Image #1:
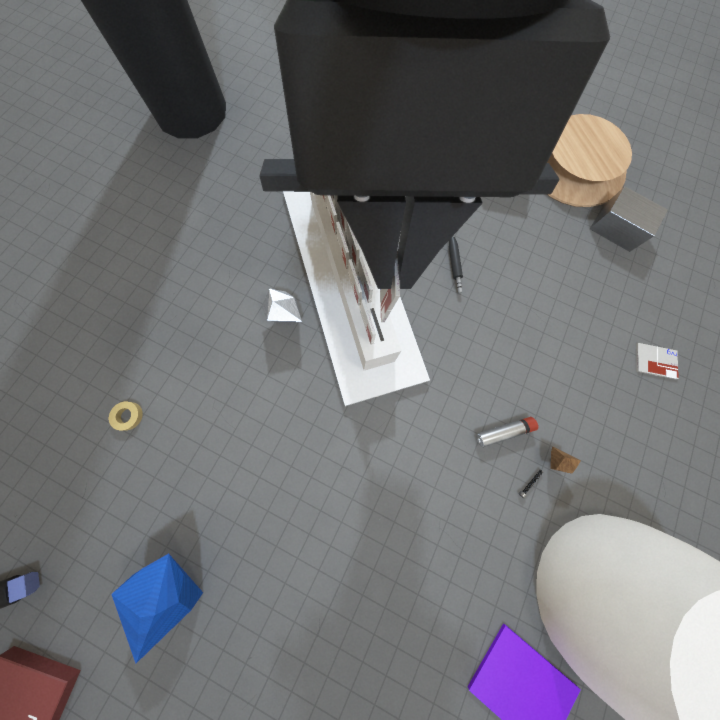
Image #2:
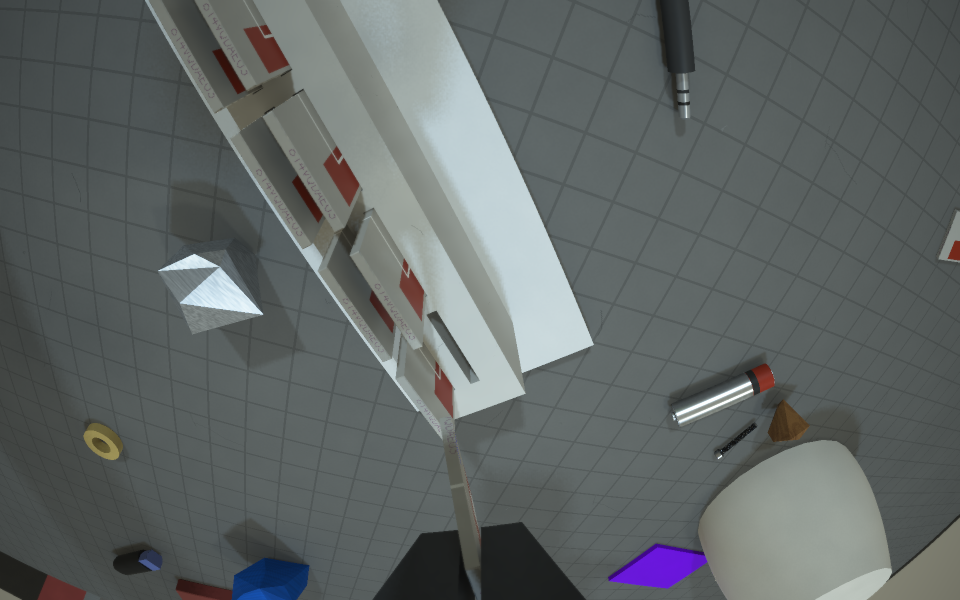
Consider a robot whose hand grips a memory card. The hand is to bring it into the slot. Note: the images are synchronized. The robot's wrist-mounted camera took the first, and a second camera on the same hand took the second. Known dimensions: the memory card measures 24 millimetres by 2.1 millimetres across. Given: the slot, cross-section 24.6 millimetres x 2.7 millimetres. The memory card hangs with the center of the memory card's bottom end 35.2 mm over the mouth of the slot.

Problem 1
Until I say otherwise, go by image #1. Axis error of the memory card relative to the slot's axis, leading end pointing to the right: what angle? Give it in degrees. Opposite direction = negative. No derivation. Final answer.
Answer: -6.3
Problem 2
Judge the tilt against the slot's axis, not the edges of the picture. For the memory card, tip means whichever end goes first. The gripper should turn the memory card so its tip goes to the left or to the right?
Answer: So the tip goes to the right.
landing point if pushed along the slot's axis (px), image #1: [377, 324]
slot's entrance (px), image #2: [454, 349]
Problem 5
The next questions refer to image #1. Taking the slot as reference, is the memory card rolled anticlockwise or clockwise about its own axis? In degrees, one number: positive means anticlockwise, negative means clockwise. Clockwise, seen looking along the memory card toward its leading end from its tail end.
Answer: -16.3
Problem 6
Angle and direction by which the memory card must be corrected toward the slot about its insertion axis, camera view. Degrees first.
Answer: 16.3° counterclockwise
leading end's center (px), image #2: [456, 459]
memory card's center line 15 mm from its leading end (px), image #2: [468, 520]
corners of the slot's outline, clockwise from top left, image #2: [426, 314], [436, 310], [480, 380], [470, 384]
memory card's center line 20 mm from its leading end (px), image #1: [390, 285]
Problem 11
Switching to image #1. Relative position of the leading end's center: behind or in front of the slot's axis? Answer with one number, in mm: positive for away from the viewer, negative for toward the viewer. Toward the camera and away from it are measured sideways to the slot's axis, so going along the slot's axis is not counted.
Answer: 0.1
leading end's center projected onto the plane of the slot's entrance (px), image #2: [454, 349]
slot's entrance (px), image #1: [377, 324]
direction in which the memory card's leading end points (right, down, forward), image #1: [-0.15, 0.26, 0.95]
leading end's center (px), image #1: [381, 302]
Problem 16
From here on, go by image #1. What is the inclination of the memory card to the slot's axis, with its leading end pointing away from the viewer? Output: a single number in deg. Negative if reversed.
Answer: -3.7
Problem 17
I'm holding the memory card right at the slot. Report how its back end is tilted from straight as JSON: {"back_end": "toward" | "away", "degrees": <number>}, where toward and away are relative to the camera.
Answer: {"back_end": "away", "degrees": 3.7}
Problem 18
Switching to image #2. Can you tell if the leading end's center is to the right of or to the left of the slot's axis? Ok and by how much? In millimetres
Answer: 0.1 mm left
